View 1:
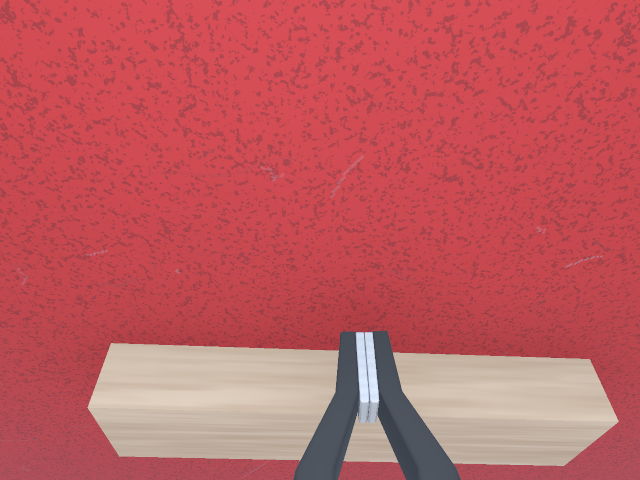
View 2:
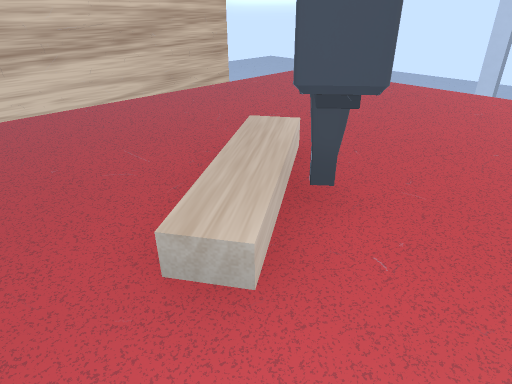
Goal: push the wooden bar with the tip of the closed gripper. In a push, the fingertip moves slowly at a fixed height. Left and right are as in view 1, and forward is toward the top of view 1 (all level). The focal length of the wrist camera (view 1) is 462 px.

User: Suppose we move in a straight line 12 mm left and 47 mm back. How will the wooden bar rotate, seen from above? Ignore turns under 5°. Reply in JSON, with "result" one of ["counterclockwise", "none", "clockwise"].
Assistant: {"result": "counterclockwise"}
